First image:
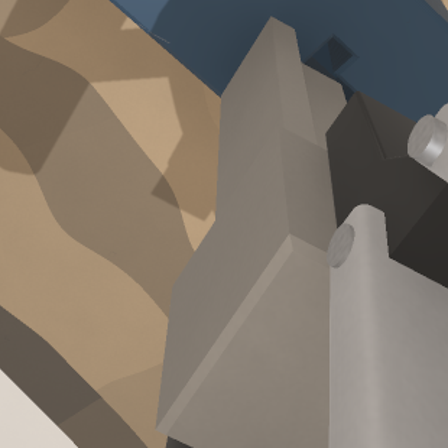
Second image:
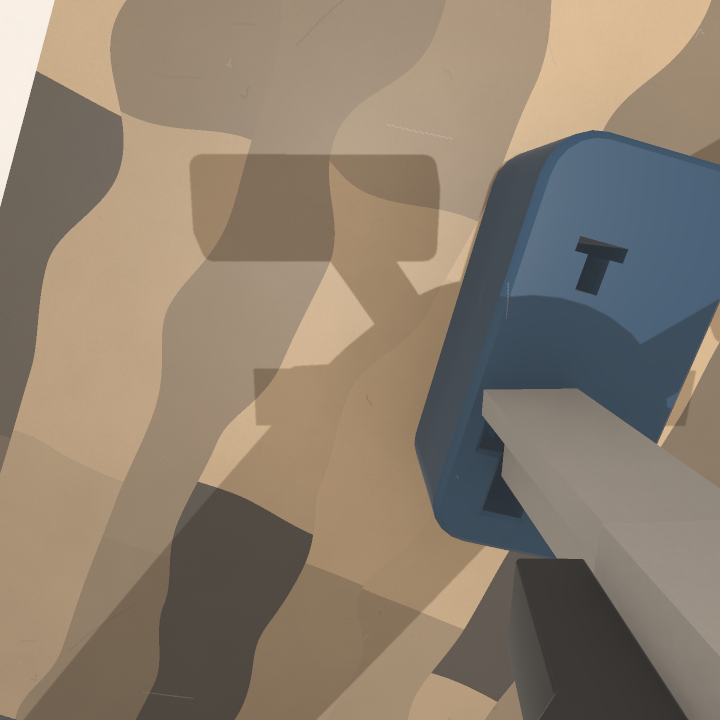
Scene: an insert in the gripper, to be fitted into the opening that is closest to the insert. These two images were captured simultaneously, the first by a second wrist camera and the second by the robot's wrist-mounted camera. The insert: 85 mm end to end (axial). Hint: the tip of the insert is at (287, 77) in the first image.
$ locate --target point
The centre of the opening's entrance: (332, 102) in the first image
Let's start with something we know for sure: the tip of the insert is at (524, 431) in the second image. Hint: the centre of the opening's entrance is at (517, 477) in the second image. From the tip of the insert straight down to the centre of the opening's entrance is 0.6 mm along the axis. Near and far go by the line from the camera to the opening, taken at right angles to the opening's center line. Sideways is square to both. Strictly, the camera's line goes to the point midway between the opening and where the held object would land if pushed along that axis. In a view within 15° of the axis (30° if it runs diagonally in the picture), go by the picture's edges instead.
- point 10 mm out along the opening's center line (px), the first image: (336, 125)
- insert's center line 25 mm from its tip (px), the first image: (296, 133)
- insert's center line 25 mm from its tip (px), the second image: (573, 485)
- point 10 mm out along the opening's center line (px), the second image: (531, 498)
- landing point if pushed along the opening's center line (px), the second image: (523, 430)
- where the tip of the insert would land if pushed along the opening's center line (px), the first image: (287, 76)
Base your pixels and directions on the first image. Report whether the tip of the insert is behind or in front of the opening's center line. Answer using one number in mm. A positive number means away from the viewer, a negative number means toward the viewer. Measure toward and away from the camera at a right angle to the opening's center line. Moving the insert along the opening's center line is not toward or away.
-7.9
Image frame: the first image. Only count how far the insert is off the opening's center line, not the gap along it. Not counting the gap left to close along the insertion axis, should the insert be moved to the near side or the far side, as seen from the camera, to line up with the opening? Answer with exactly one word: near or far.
far
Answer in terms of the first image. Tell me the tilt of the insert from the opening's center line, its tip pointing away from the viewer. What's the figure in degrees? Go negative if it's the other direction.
2
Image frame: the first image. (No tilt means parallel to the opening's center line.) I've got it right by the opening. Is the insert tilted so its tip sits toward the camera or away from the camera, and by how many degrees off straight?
Tip away from the camera, 2°
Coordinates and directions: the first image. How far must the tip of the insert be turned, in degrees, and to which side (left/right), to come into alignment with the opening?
2 degrees, right
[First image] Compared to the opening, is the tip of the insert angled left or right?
Left.
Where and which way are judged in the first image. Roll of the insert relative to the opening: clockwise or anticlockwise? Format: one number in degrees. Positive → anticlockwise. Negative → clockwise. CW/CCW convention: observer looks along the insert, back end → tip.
14
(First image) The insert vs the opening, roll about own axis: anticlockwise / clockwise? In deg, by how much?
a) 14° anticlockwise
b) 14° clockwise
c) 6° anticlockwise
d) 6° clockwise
a
